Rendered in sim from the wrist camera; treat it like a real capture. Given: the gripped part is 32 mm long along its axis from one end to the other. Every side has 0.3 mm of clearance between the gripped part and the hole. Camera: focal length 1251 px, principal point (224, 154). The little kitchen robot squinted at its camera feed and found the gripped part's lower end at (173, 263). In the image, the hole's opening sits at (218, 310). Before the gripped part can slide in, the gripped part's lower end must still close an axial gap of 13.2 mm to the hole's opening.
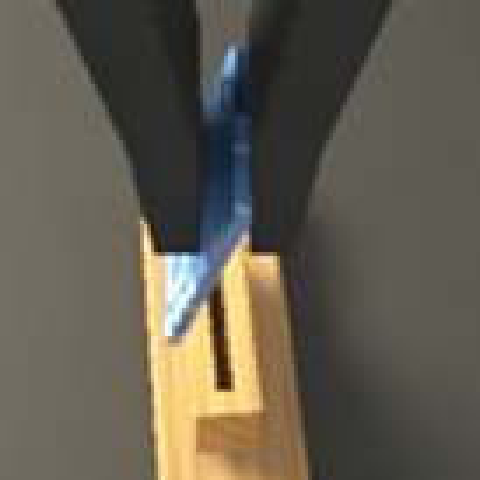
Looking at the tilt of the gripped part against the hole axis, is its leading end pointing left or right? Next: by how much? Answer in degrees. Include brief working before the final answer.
Leading end at (173, 263)
30 mm back along its center line: (236, 139)
If it were straight, that would be at (167, 137)
The difference has a component of 68.9 px right
At about 8.77 px/mm, that's 68.9 / 8.77 = 7.9 mm
Its top leans asin(7.9 / 30) = 15° that way, so its leading end points left
Final answer: left, 15°
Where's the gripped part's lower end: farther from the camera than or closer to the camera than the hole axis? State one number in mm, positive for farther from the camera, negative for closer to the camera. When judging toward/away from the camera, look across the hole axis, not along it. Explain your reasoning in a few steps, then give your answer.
Leading end at (173, 263), hole at (218, 310)
Gap along the axis ≈ 13.2 mm
Pushed straight in, it lands at (176, 307)
Its miss has a component of 3.9 px farther from the camera
Scale that way ≈ 6.35 px/mm
Offset = 3.9 / 6.35 = 0.6 mm
Final answer: 0.6
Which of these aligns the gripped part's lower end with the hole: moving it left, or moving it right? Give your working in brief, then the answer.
Leading end at (173, 263), hole at (218, 310)
Gap along the axis ≈ 13.2 mm
Pushed straight in, it lands at (176, 307)
Its miss has a component of 42.1 px left
Scale that way ≈ 7.03 px/mm
Offset = 42.1 / 7.03 = 6.0 mm
Final answer: right
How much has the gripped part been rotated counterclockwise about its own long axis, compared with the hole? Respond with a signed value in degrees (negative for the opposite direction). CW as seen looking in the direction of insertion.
-5
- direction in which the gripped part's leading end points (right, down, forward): [-0.27, 0.54, 0.79]
